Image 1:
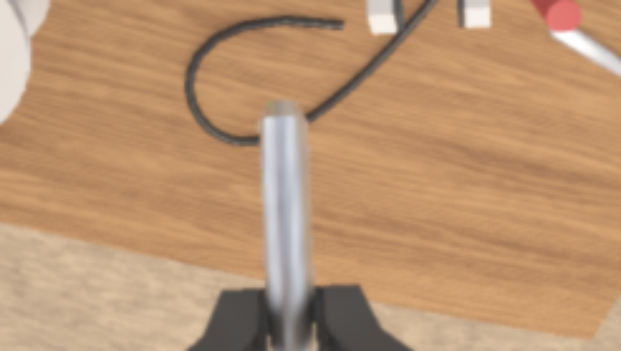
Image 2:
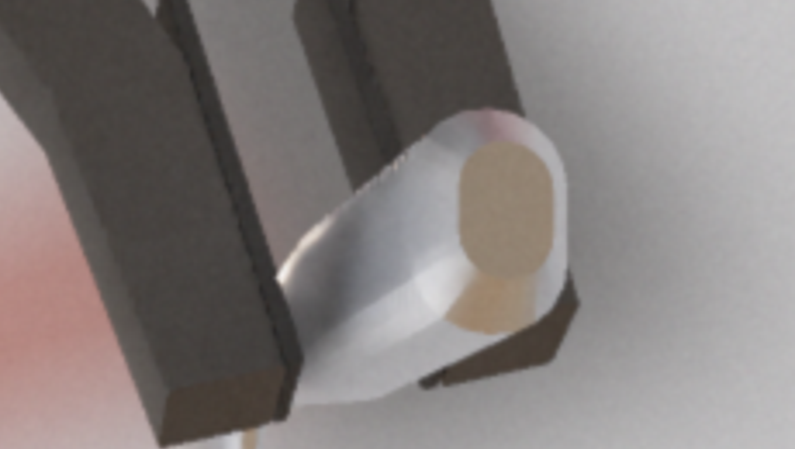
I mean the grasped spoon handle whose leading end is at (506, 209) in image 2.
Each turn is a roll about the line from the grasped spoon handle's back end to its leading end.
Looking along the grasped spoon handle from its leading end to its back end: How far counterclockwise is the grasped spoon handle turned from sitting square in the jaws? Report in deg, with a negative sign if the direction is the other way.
-15

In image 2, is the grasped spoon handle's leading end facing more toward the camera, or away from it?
toward

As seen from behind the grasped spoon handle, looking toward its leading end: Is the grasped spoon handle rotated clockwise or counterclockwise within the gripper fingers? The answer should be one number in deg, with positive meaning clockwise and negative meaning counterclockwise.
-15
